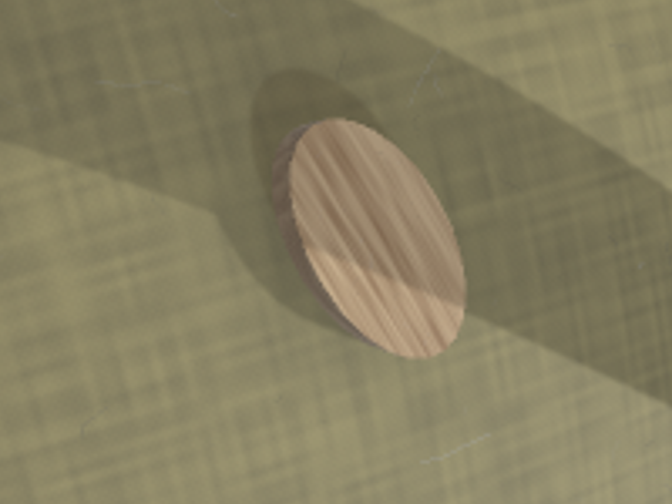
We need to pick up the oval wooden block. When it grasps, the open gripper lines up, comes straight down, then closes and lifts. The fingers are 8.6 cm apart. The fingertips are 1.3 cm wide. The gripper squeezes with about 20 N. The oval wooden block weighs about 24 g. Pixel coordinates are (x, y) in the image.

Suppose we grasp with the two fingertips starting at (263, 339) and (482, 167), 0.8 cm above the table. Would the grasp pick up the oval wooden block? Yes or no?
Yes
